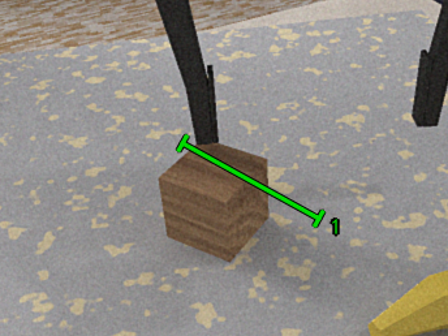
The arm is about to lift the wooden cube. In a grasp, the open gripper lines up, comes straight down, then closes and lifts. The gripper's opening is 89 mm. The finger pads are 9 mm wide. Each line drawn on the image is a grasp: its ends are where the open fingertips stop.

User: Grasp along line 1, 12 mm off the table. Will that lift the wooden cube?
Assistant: No.
